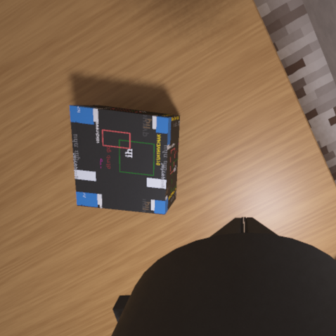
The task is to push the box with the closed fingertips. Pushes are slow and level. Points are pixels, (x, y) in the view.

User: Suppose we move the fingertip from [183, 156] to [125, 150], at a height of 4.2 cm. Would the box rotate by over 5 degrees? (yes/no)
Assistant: yes

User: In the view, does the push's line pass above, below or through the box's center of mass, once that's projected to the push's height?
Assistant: Above it

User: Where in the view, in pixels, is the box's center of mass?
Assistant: [130, 158]
